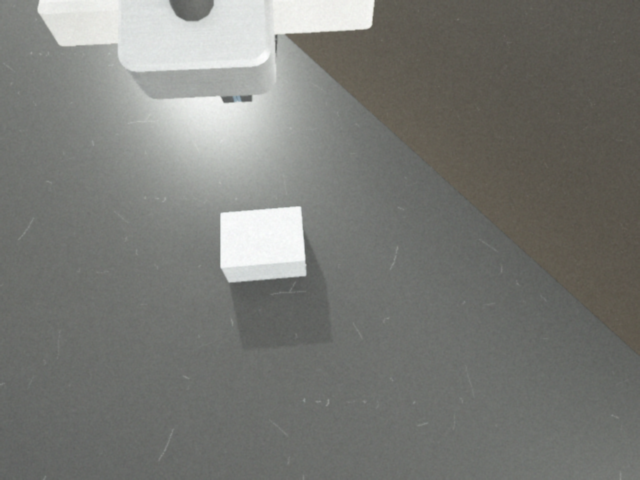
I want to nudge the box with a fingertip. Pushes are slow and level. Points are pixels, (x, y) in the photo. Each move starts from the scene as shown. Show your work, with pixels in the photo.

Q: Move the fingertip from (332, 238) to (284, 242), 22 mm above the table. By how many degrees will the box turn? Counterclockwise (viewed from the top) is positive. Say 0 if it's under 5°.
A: Center of mass: (264, 245)
The line of the push goes through the center of mass.
That leaves almost no lever to turn it.
Answer: 0

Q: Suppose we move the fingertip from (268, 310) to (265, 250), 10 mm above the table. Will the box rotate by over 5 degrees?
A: Center of mass: (264, 245)
The line of the push goes through the center of mass.
That leaves almost no lever to turn it.
Answer: No.

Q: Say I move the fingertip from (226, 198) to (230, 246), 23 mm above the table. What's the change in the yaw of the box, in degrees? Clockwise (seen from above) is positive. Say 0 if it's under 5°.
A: Center of mass: (264, 245)
Looking along the push, its line passes 34 mm right of the center of mass.
Pushing on the right turns it counterclockwise.
Answer: -37

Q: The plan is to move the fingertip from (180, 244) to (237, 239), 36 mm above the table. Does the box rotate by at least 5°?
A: Center of mass: (264, 245)
Looking along the push, its line passes 1 mm left of the center of mass.
That leaves almost no lever to turn it.
Answer: No

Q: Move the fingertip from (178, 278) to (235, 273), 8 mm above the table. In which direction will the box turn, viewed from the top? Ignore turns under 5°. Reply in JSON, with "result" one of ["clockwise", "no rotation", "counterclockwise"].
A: Center of mass: (264, 245)
Looking along the push, its line passes 23 mm right of the center of mass.
Pushing on the right turns it counterclockwise.
Answer: {"result": "counterclockwise"}
